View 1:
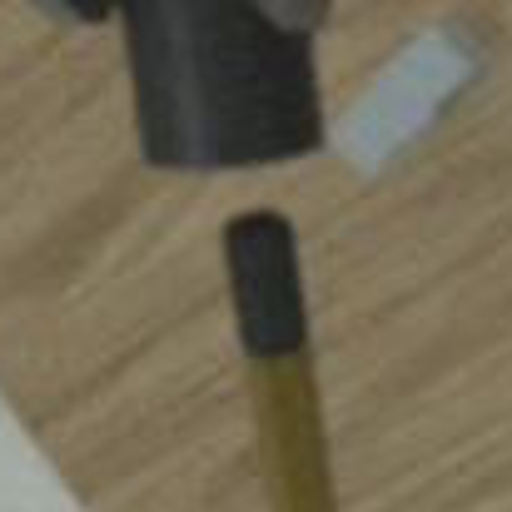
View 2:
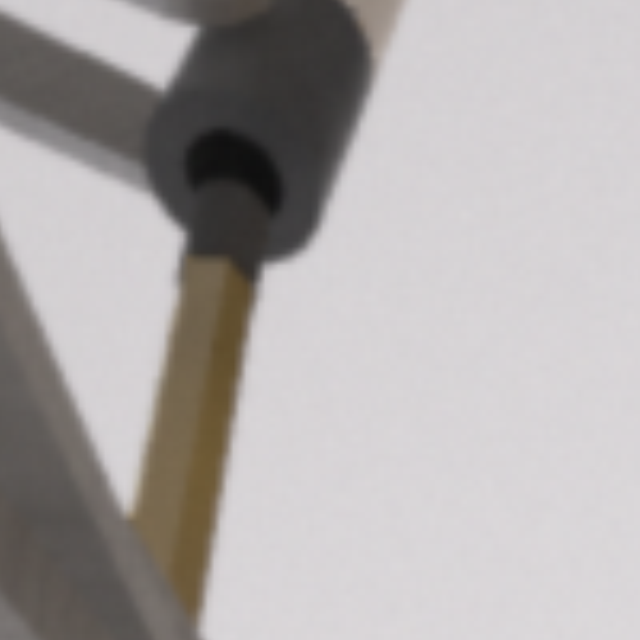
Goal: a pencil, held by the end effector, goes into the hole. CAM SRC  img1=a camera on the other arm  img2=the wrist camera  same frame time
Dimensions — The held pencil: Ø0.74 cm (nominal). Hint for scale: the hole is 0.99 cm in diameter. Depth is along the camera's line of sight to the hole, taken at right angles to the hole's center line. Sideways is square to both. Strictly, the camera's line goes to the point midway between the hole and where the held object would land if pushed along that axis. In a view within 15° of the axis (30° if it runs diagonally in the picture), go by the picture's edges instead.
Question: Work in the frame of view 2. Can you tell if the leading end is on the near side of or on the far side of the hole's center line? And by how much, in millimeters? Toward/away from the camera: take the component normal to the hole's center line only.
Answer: Near side, 1.2 mm
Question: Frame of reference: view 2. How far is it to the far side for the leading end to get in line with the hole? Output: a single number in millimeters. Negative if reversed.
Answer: 1.2
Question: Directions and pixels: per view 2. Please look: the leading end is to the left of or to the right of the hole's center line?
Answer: Right
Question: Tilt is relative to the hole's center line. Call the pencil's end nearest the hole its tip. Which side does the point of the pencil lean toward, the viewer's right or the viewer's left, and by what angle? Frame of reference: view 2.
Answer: The viewer's left, 5.9°
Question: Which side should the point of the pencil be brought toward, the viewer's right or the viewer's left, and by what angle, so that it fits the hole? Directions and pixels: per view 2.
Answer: The viewer's right, 5.9°
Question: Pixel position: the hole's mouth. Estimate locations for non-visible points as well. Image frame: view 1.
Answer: (235, 150)
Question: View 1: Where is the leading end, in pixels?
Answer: (255, 218)
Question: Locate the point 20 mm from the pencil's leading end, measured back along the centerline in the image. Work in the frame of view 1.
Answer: (282, 384)
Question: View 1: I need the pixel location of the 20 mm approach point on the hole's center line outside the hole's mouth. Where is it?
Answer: (259, 331)
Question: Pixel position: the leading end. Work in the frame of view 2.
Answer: (231, 212)
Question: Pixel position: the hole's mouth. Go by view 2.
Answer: (234, 179)
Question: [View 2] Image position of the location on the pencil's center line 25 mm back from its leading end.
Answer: (205, 351)
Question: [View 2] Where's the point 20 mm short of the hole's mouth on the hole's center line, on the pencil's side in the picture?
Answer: (189, 279)
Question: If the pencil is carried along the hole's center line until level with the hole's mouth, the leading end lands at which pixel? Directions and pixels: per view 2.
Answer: (248, 175)
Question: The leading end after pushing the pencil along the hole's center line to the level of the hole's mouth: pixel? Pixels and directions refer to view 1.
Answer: (245, 147)
